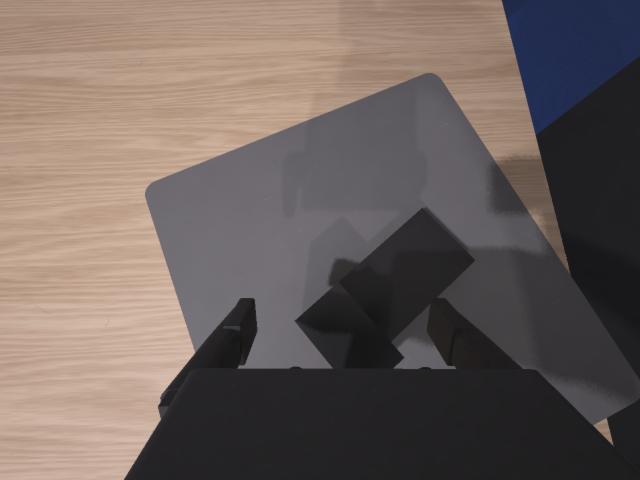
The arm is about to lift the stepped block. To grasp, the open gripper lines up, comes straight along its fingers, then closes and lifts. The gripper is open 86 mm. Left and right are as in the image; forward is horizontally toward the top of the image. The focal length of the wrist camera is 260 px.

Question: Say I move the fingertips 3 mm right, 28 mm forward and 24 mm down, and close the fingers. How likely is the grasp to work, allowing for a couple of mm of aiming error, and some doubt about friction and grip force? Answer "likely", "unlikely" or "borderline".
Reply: unlikely
